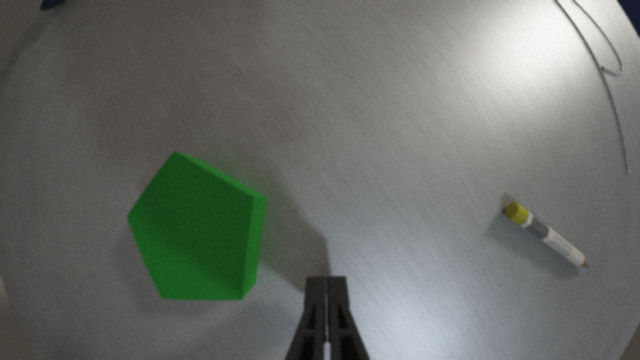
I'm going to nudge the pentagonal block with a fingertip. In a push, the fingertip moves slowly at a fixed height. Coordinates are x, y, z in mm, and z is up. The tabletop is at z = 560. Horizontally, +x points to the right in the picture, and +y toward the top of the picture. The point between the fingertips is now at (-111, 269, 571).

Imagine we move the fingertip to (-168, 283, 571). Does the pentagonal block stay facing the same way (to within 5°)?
No.

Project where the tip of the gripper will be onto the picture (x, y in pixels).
(178, 249)

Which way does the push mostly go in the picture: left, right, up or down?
left

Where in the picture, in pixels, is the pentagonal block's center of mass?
(195, 232)

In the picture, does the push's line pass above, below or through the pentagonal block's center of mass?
Below it

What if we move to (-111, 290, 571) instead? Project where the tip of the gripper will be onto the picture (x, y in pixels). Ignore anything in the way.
(326, 240)

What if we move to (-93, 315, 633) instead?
(502, 84)
